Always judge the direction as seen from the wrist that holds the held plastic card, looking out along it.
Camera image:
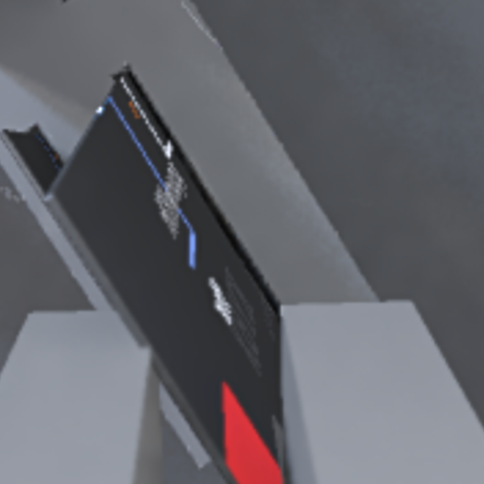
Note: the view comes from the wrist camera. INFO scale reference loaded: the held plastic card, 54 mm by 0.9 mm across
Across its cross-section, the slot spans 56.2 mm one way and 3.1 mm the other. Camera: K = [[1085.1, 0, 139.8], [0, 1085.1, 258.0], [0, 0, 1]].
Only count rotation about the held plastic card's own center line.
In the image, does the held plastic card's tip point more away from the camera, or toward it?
away

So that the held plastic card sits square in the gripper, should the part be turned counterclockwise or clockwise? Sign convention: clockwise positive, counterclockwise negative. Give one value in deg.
29

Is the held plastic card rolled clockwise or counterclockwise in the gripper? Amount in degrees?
counterclockwise, 29 degrees
